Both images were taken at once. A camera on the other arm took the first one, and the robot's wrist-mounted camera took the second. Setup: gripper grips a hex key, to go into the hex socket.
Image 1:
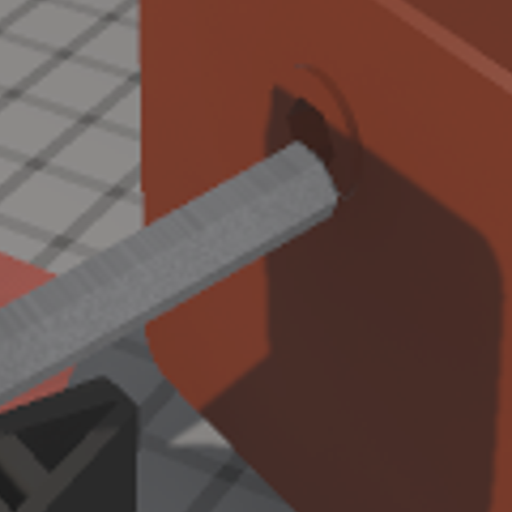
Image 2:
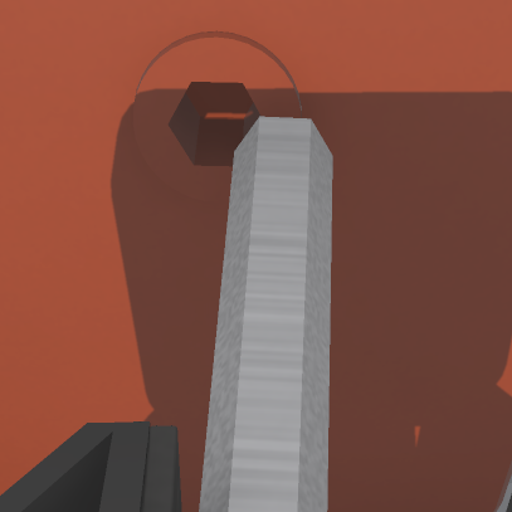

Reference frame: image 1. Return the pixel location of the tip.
(318, 176)
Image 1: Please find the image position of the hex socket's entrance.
(310, 135)
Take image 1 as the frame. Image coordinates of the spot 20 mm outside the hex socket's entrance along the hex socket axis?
(150, 192)
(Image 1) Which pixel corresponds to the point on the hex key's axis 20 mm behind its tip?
(155, 269)
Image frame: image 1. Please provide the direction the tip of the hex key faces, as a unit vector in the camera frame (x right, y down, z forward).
[0.82, -0.44, 0.37]
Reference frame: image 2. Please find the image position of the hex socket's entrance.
(217, 125)
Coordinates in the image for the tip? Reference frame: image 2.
(283, 149)
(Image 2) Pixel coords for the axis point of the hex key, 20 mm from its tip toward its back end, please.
(273, 326)
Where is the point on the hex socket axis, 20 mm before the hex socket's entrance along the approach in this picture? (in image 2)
(206, 245)
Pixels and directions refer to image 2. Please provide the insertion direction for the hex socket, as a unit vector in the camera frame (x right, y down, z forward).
[0.02, -0.72, 0.70]
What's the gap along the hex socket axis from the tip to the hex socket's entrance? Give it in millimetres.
3.2 mm
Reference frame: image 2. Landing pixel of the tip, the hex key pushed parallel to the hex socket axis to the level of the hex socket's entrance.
(283, 133)
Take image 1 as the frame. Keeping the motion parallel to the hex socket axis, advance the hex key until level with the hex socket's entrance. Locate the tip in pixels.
(343, 167)
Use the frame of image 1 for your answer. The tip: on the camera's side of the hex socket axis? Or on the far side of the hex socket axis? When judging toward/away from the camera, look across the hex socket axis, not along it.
Camera's side
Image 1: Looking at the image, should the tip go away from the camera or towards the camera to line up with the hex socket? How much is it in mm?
4.3 mm away
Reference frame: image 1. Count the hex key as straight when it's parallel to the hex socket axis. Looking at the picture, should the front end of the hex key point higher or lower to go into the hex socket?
lower
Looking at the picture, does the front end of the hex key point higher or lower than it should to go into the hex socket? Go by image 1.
higher
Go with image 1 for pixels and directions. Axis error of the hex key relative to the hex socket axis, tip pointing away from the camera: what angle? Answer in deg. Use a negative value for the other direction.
-11
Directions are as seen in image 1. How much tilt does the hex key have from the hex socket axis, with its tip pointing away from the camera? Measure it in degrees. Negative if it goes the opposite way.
-11
